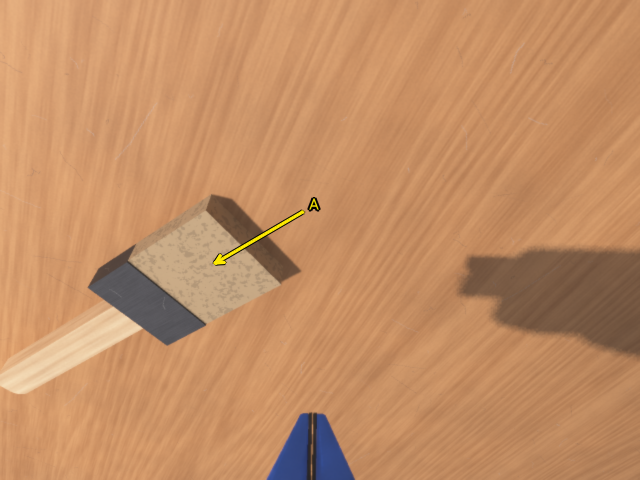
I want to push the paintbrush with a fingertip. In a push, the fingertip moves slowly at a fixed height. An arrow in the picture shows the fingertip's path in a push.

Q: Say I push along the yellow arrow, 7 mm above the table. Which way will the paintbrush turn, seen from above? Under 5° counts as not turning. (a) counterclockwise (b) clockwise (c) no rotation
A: c

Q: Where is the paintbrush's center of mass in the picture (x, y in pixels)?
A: [137, 305]
